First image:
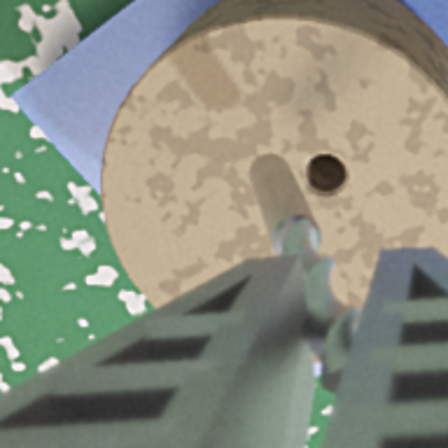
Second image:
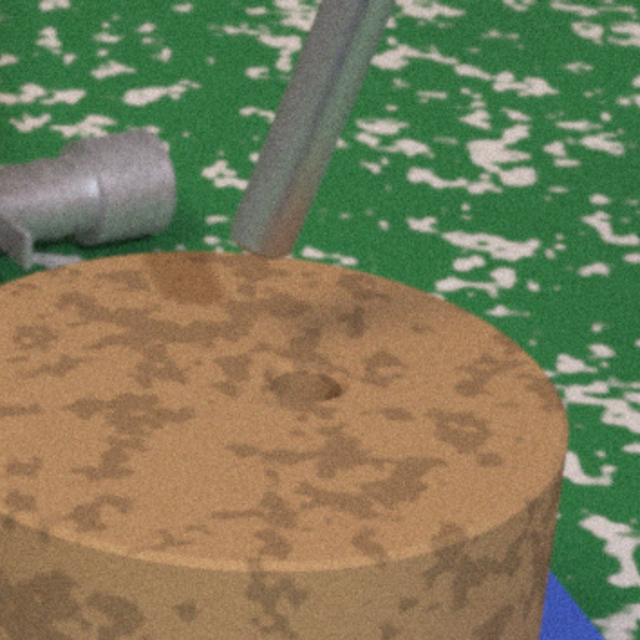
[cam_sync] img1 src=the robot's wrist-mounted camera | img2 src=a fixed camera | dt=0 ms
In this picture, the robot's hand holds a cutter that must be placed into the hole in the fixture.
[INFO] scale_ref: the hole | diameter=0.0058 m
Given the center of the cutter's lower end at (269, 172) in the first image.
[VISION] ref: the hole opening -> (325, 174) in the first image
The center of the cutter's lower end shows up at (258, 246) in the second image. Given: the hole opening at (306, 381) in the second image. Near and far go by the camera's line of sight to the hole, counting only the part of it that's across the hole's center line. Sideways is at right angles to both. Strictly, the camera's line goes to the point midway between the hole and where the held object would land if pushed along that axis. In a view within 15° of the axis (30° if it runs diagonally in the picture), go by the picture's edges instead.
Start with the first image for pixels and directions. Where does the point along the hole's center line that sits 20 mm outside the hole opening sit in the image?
(306, 233)

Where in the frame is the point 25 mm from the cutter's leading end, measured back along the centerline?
(292, 228)

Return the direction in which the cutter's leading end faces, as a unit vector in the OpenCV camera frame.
[-0.30, -0.20, 0.93]

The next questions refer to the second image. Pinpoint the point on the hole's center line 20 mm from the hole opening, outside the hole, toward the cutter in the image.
(326, 153)

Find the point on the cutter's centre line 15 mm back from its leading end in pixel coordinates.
(325, 82)

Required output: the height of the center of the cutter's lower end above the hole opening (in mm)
9.3

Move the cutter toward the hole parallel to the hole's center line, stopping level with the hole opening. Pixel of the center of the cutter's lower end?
(250, 347)

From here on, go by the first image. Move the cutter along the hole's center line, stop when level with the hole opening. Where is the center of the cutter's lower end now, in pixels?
(280, 148)

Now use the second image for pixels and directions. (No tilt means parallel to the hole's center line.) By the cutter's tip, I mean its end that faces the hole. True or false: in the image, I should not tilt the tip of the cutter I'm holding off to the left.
True

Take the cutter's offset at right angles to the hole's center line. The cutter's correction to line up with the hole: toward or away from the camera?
Toward

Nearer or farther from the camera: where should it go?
nearer

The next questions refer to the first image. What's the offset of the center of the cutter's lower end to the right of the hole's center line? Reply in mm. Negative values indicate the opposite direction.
-7.1
